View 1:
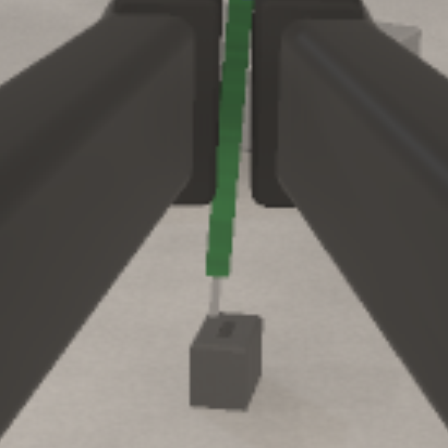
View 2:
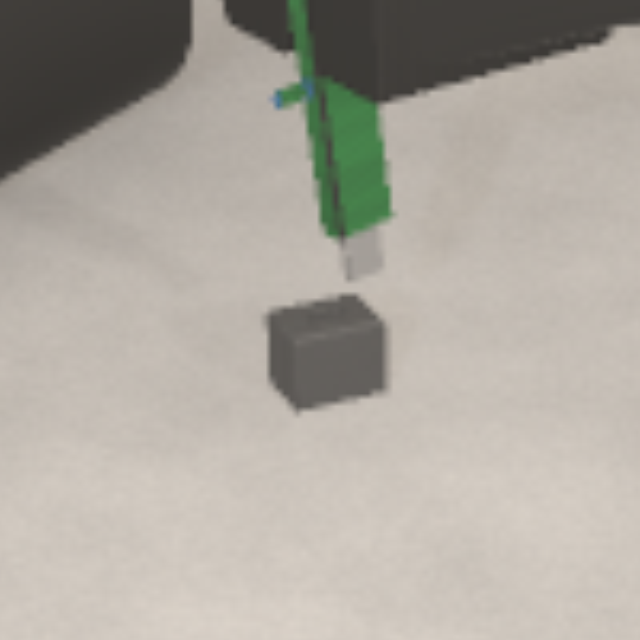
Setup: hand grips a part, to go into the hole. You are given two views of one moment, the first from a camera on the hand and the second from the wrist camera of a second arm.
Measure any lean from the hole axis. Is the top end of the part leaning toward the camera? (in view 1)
No
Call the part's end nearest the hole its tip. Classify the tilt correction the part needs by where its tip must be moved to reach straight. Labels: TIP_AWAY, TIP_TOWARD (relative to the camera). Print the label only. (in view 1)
TIP_AWAY
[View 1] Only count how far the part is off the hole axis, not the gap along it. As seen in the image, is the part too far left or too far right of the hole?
Too far left
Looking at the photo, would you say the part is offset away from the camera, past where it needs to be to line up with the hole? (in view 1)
No
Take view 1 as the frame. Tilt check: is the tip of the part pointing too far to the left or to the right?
left
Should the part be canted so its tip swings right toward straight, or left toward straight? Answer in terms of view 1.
Right
